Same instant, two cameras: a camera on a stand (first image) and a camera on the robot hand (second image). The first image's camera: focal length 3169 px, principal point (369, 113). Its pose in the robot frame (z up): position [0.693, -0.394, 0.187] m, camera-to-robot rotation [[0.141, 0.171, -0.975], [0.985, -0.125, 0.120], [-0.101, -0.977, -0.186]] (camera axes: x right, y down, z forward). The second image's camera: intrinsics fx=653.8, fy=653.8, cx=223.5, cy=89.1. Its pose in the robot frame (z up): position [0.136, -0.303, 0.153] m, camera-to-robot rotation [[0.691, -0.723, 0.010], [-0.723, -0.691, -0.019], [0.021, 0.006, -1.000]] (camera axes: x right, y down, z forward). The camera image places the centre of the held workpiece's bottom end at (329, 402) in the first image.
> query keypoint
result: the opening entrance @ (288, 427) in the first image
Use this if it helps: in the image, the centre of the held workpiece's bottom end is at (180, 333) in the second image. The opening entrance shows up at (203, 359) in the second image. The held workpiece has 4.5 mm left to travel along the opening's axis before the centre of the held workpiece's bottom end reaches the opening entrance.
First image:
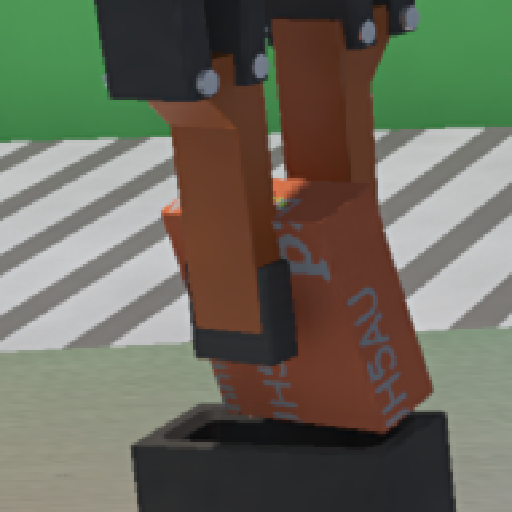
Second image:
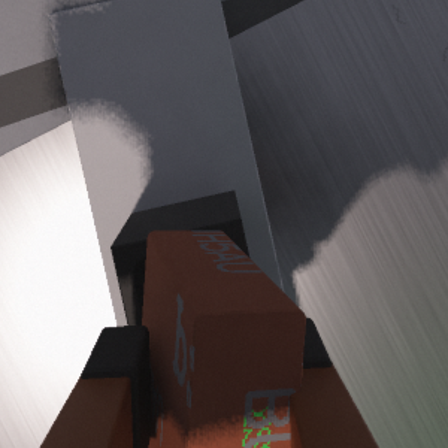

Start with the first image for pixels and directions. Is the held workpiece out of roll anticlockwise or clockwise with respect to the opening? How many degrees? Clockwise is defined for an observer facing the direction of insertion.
16° clockwise

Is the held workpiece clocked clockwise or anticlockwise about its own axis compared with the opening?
Clockwise

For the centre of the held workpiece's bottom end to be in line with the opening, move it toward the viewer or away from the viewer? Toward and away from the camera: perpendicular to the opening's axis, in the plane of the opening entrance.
Away

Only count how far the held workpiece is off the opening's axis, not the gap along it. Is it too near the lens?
Yes

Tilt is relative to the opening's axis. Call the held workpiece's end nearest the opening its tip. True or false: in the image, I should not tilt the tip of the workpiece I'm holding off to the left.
False

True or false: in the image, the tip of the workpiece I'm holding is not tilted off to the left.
True

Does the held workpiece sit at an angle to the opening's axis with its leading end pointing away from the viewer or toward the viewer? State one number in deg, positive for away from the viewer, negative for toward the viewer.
+9

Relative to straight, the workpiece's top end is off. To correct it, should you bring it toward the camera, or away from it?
away

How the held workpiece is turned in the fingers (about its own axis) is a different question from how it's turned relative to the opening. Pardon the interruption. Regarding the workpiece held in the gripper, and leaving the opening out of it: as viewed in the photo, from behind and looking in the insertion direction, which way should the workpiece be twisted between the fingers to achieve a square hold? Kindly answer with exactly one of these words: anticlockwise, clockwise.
anticlockwise

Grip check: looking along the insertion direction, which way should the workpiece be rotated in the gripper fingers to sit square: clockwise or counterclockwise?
Counterclockwise
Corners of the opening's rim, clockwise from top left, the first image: (168, 437), (210, 410), (409, 418), (370, 445)
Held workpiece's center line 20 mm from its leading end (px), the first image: (300, 312)
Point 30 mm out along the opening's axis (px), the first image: (272, 279)
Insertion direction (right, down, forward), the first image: [0.10, 0.98, 0.19]
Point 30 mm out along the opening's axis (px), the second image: (201, 433)
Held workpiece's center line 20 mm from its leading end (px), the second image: (202, 379)
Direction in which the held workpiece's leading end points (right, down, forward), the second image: [-0.26, -0.05, 0.97]
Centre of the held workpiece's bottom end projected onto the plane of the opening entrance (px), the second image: (181, 325)
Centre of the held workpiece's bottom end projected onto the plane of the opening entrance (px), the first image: (331, 424)
